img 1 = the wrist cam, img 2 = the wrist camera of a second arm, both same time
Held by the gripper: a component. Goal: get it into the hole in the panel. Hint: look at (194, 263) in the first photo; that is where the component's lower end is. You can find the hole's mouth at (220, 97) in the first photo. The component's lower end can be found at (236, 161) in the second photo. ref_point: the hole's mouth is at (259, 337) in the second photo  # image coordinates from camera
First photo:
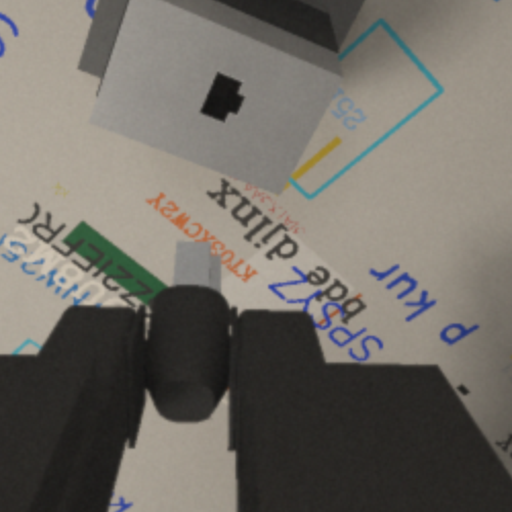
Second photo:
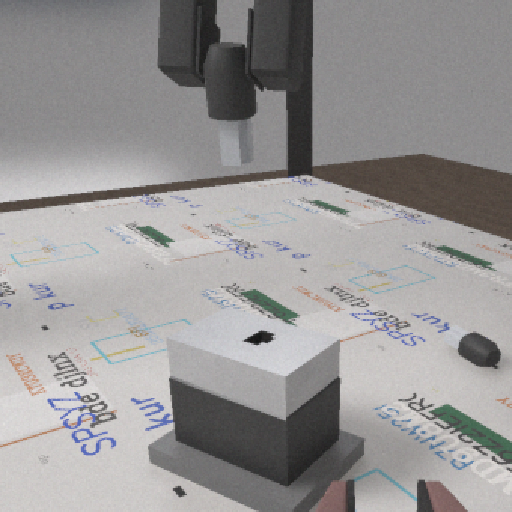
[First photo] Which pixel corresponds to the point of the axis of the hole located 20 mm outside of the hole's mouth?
(219, 131)
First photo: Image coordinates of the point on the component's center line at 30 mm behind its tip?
(186, 375)
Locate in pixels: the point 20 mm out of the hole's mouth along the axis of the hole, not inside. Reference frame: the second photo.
(257, 290)
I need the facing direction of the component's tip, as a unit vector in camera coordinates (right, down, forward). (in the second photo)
[-0.01, 0.84, 0.54]
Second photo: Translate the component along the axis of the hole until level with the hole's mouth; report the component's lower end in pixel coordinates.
(245, 342)
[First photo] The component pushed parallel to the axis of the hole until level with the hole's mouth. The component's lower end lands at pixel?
(204, 115)
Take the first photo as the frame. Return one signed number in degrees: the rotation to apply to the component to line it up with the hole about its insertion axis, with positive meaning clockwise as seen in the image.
22
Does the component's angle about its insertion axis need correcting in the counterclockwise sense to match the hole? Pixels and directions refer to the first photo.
No.
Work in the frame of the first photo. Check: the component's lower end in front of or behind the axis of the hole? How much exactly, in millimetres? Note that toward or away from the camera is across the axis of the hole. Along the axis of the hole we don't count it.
Behind, 5 mm
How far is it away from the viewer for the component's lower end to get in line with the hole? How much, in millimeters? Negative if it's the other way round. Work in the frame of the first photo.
-5
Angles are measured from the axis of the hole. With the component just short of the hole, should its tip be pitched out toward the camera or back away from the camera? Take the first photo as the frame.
Back away from the camera
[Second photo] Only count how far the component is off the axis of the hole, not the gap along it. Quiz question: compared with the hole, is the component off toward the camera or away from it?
Toward it
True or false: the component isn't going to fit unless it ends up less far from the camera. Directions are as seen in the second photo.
False
